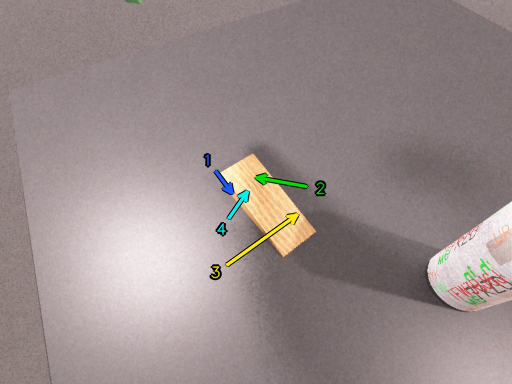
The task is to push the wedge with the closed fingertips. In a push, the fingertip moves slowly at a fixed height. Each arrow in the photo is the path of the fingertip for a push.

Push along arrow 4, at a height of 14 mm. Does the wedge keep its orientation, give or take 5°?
No.
